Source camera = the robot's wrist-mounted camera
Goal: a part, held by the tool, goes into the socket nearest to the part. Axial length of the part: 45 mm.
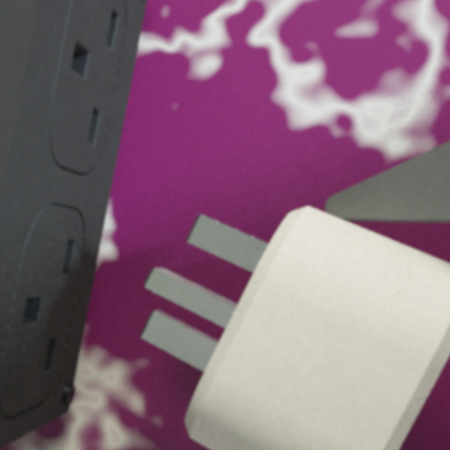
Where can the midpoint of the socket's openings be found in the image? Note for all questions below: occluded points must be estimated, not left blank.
(45, 308)
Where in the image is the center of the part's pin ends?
(160, 275)
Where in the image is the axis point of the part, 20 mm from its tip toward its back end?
(261, 325)
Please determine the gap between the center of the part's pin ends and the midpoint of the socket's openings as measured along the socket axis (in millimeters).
22
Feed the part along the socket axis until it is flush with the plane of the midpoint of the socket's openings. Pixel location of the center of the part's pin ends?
(56, 253)
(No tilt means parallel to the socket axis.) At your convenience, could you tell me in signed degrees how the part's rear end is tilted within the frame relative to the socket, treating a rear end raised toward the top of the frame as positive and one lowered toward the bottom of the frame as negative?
-14°
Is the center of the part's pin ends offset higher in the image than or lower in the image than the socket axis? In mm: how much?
12 mm higher
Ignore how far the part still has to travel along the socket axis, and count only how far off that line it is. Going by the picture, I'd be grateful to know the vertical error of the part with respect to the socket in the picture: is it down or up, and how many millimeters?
Up, 12 mm
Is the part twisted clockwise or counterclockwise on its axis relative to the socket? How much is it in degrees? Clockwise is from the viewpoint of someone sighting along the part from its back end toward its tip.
0°
